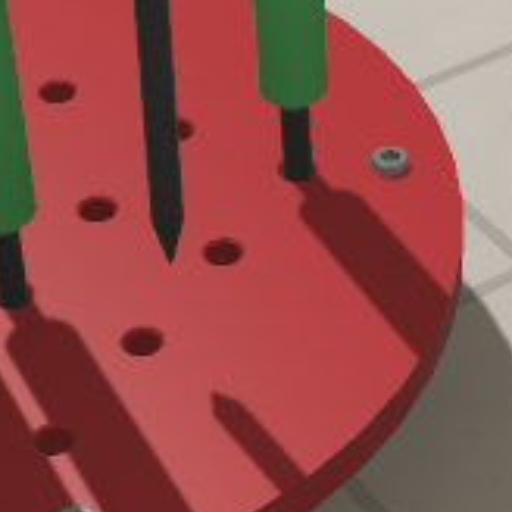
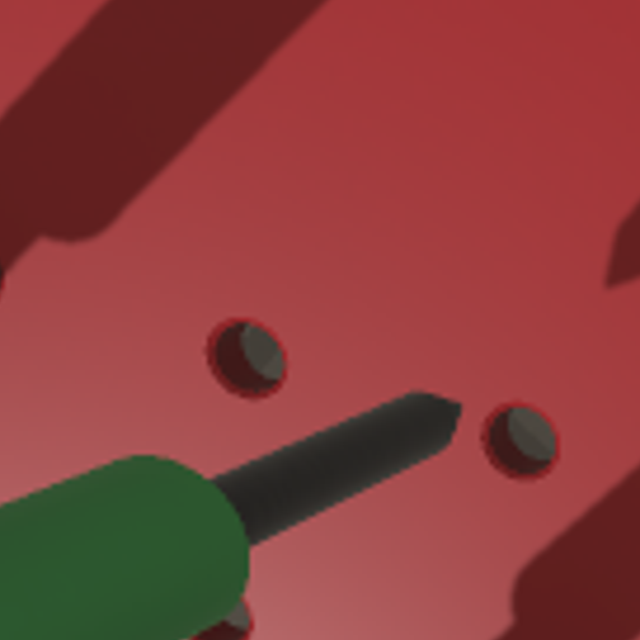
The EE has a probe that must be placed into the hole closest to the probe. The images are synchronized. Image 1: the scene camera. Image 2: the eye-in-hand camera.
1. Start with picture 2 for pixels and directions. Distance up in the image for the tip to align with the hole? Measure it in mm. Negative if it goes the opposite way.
-4.1
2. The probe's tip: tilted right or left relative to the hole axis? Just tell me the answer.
Right
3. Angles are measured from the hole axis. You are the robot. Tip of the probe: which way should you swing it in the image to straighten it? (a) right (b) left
b
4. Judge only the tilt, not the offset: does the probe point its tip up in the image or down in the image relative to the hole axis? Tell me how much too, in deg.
1 degree up
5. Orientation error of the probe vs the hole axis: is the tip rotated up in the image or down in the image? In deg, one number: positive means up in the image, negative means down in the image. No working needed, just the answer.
1
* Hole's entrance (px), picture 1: (142,341)
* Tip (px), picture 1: (170,261)
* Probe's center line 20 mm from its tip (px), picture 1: (158,99)
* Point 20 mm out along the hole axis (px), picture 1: (126,199)
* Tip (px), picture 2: (458,406)
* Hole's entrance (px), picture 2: (521,441)
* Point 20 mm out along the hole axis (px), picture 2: (434,503)
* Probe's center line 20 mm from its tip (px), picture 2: (312,474)
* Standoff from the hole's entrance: 11.9 mm
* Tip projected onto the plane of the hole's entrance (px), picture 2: (508,376)
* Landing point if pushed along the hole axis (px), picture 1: (178,344)
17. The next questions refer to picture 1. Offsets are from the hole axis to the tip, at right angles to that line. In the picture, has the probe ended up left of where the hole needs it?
No
